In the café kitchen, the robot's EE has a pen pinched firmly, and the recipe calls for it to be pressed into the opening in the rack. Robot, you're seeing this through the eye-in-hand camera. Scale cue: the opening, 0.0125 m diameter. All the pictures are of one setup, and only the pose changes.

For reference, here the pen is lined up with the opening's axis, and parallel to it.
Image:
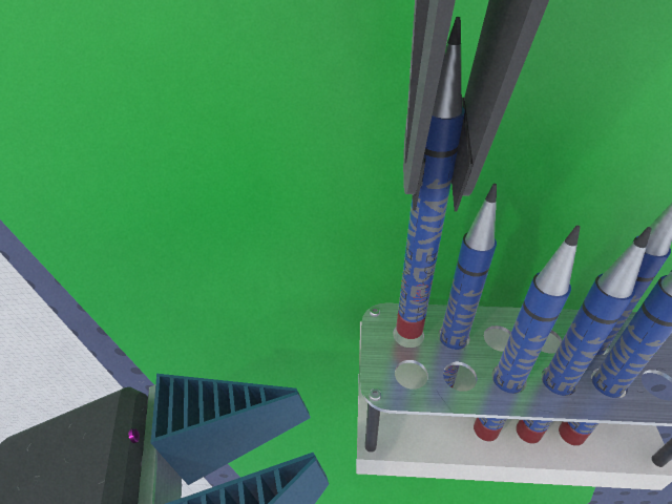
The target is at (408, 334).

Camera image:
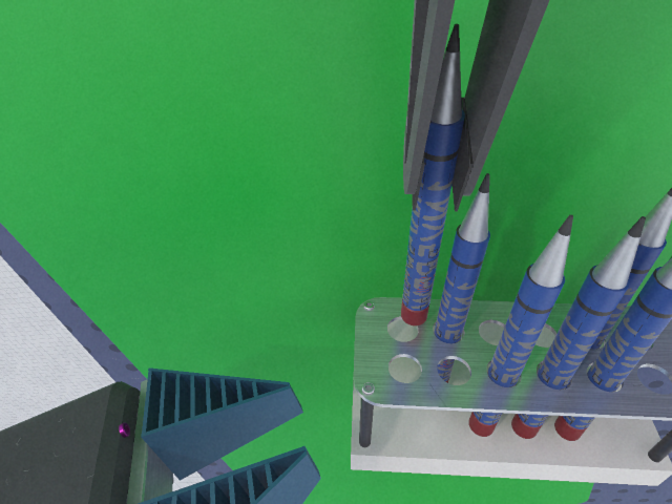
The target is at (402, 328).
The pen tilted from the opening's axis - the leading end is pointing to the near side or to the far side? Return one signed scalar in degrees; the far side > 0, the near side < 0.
+6

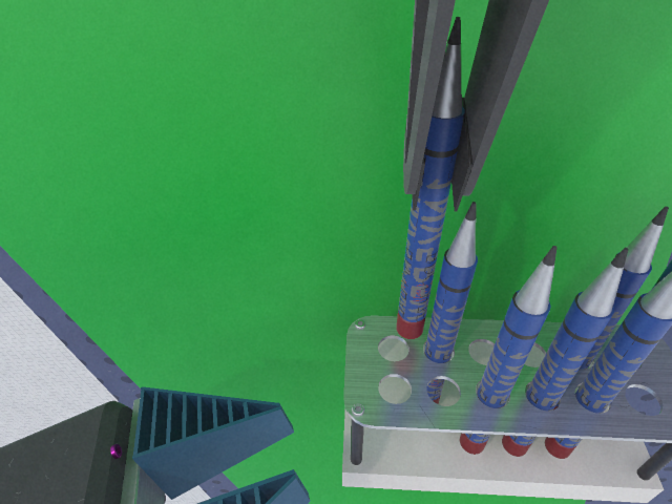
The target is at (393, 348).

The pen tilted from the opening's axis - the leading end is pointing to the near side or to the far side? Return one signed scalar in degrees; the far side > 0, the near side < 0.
0
